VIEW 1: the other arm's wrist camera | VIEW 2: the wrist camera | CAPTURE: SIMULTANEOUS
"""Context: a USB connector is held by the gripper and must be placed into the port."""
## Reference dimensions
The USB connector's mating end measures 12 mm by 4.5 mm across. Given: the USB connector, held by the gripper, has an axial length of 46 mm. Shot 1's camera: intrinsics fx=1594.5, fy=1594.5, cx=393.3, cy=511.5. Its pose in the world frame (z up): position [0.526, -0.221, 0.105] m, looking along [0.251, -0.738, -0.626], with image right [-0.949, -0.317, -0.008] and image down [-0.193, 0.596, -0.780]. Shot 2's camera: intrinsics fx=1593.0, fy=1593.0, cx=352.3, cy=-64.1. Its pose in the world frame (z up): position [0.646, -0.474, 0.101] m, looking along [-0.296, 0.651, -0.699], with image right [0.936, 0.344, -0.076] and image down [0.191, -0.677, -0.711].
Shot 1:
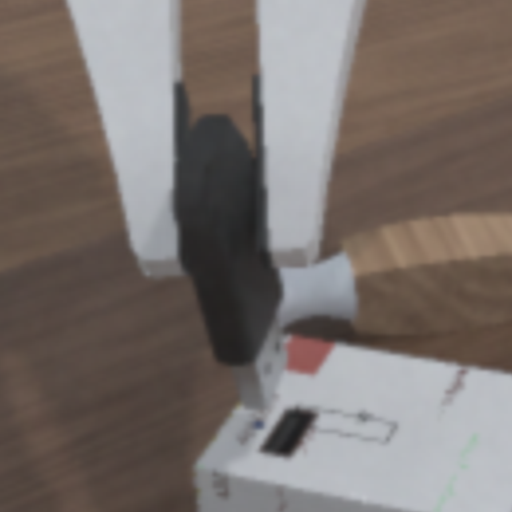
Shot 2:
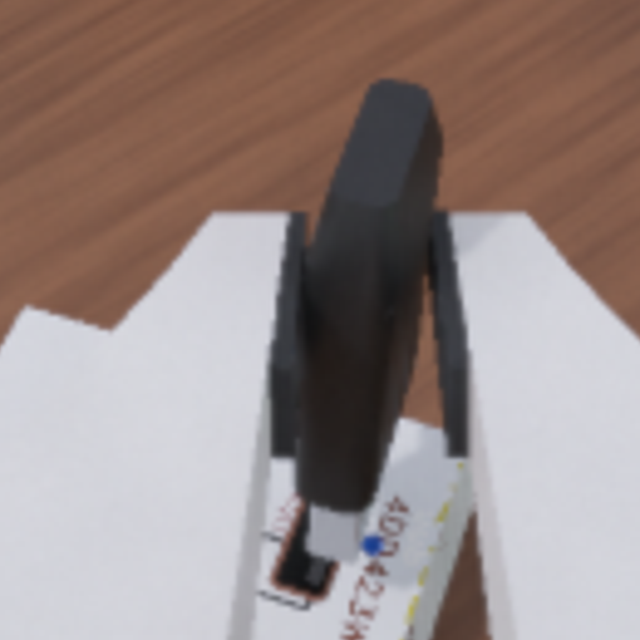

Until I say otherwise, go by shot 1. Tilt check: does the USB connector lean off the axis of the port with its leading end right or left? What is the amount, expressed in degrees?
8° right
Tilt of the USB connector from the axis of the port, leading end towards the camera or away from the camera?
Away
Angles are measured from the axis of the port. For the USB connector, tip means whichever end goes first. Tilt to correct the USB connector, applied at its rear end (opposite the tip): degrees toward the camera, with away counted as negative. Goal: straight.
-7°
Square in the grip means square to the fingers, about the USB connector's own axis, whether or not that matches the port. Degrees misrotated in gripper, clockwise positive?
+15°
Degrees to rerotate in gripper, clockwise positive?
-15°
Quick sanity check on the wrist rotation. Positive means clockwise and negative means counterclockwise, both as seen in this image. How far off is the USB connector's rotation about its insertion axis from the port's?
-5°
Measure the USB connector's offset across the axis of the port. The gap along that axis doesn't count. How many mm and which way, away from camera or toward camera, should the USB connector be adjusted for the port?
1.8 mm toward the camera.
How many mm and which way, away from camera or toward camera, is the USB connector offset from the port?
1.8 mm away from the camera.
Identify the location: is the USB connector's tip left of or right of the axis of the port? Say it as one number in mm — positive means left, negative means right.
3.2
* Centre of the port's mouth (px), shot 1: (289, 432)
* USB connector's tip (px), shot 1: (265, 384)
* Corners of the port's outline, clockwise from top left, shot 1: (289, 408), (316, 413), (289, 456), (260, 451)
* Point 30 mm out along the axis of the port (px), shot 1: (279, 269)
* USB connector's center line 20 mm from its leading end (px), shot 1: (240, 286)
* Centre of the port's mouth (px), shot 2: (321, 529)
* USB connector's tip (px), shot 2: (349, 503)
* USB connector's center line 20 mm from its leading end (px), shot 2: (362, 362)
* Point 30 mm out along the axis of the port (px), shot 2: (288, 365)
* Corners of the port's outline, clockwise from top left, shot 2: (320, 464), (366, 478), (321, 598), (273, 582)
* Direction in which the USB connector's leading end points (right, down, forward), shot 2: [-0.06, 0.80, 0.60]
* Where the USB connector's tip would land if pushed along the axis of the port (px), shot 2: (356, 543)
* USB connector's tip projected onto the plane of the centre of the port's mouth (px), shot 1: (268, 427)
